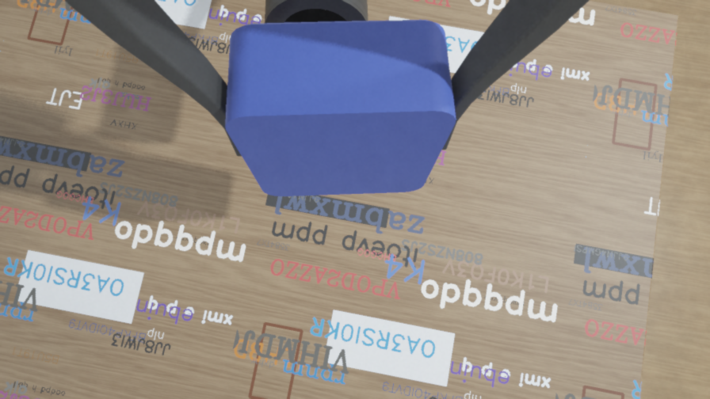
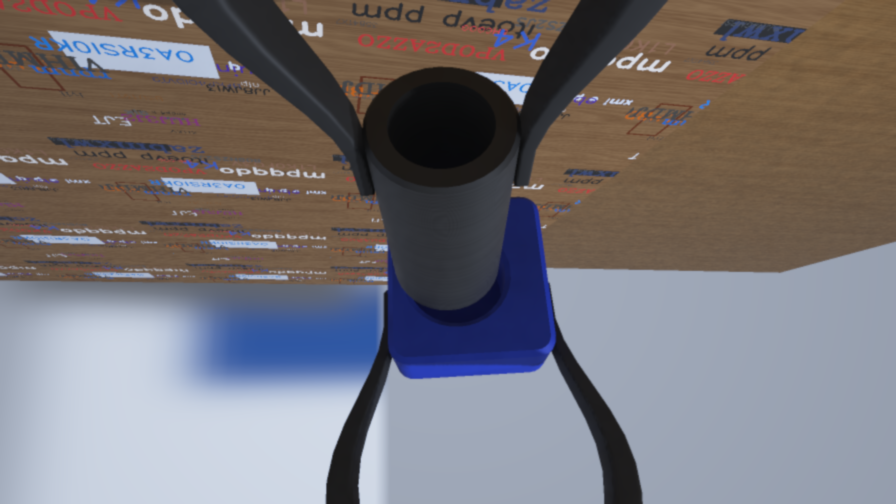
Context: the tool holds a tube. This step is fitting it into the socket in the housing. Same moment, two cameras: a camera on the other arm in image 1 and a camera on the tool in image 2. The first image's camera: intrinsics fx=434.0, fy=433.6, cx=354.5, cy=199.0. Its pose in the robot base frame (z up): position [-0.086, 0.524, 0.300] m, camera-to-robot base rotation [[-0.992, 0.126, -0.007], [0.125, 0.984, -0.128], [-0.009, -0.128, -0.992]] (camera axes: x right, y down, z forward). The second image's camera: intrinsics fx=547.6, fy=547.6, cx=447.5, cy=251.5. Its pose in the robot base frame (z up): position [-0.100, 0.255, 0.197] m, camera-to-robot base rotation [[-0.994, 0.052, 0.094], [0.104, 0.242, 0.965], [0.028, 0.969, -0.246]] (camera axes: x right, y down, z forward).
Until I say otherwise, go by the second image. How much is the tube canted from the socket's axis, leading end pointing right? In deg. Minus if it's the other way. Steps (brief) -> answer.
Leading end at (446, 260)
50 mm back along its center line: (443, 184)
If it were straight, that would be at (441, 189)
The difference has a component of 2.2 px right
At about 3.64 px/mm, that's 2.2 / 3.64 = 0.6 mm
Its rear end leans asin(0.6 / 50) = 1° that way, so its leading end points left
Answer: -1
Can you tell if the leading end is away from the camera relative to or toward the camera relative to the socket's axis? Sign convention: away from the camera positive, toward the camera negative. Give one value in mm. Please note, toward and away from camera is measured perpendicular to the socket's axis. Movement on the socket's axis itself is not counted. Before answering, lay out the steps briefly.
The second image: leading end at (446, 260), socket at (456, 273)
The first image: leading end at (317, 34), socket at (327, 83)
Let g be the gap along the axis, d the offset away from the second image's camera, and s the offset to the right in the second image
s ≈ -3.3 mm
In the second image it looks 4.8 mm out along the axis: 0.37 g + 0.93 d + 0.02 s = 4.8
In the first image it looks 17.1 mm out along the axis: 0.85 g - 0.53 d + 0.02 s = 17.1
Solving: g = 18.8 mm, d = -2.2 mm
Answer: -2.2
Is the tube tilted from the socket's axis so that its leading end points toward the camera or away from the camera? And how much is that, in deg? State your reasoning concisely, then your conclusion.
If it were straight, the tube would be seen about 23° from end-on
It's seen about 25° from end-on
Its rear end leans 25 - 23 = 2° away from the camera, so its leading end points toward the camera
Answer: 2 degrees toward
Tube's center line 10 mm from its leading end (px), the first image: (317, 12)
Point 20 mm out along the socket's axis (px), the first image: (326, 35)
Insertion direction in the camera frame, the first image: [0.04, 0.95, -0.30]
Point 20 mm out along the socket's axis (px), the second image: (455, 253)
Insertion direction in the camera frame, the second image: [0.02, 0.41, 0.91]
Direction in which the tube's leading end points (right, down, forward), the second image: [0.01, 0.43, 0.90]
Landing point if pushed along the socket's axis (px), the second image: (447, 279)
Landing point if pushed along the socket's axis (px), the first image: (317, 80)
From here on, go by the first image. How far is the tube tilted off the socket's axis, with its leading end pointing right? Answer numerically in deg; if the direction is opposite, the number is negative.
-1
